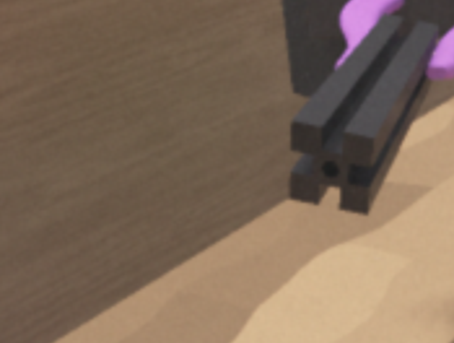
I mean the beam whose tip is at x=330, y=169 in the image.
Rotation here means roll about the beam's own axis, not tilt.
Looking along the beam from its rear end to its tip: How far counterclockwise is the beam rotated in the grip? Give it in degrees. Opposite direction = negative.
12

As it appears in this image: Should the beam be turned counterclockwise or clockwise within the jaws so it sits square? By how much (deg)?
Counterclockwise, 12°

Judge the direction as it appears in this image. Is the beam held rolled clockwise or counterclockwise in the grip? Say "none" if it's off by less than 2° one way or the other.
Clockwise

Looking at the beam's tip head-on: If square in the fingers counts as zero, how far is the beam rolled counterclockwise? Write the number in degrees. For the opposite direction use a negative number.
-12

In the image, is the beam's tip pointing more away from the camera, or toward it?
Toward
